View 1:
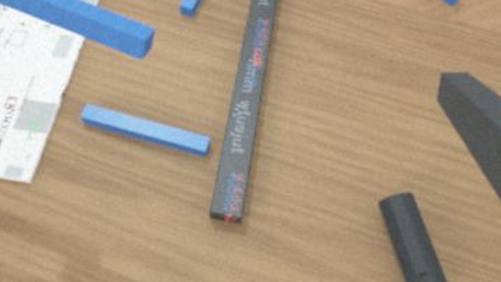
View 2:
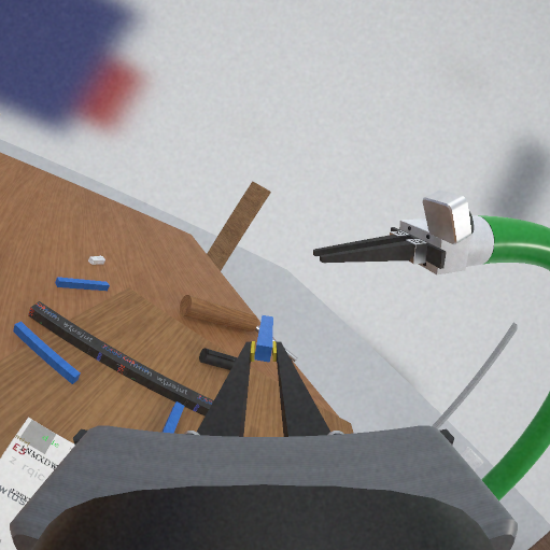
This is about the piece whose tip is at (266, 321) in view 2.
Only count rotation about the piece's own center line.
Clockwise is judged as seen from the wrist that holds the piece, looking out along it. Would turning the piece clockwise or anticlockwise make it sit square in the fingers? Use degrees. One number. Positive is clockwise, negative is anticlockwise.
-10

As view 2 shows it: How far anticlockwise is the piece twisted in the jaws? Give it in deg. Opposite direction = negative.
-10
